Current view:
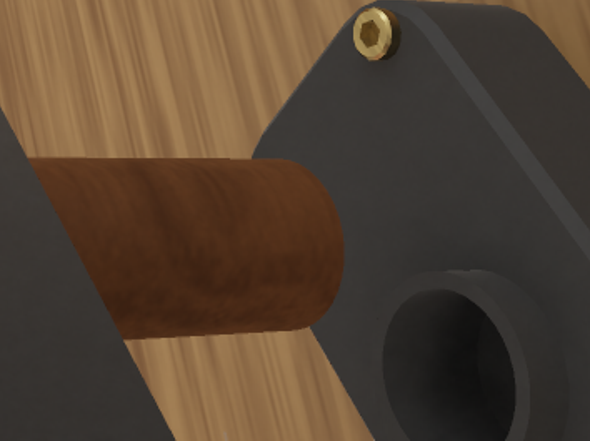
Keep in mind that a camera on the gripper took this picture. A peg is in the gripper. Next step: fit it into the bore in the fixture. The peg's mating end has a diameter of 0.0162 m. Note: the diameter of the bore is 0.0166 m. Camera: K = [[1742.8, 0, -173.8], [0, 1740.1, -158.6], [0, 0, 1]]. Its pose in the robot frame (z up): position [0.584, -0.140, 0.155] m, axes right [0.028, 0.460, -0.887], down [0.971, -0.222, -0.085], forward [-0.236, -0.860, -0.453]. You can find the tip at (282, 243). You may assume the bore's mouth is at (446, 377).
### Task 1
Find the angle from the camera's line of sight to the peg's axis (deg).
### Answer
47
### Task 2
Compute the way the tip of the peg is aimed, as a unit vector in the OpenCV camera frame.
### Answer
[0.88, 0.09, 0.48]
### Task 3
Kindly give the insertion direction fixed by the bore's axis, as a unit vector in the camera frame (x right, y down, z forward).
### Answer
[0.89, 0.08, 0.45]
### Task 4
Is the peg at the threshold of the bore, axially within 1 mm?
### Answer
No
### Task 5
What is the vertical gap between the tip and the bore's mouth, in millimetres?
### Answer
14.1
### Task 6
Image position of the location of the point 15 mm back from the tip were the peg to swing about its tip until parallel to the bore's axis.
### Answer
(158, 247)
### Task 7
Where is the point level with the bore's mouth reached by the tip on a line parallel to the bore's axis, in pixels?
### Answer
(390, 241)
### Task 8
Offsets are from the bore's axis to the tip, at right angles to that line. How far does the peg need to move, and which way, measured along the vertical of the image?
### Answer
13.1 mm toward the bottom
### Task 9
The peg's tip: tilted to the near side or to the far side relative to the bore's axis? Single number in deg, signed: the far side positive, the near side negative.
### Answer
+1
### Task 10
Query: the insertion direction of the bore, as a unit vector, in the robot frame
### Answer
[0.00, 0.00, -1.00]
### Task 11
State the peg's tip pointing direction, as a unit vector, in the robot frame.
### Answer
[0.00, -0.03, -1.00]
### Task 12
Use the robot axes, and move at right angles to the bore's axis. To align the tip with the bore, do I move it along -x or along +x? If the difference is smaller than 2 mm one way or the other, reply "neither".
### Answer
+x
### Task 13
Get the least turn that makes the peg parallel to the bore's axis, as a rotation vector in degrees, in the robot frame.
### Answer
[1, 0, 0]
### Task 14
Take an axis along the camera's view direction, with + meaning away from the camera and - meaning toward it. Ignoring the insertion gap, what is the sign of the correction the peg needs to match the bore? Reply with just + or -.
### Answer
-
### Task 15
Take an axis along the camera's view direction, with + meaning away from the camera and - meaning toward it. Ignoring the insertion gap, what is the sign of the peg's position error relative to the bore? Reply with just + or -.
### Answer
+
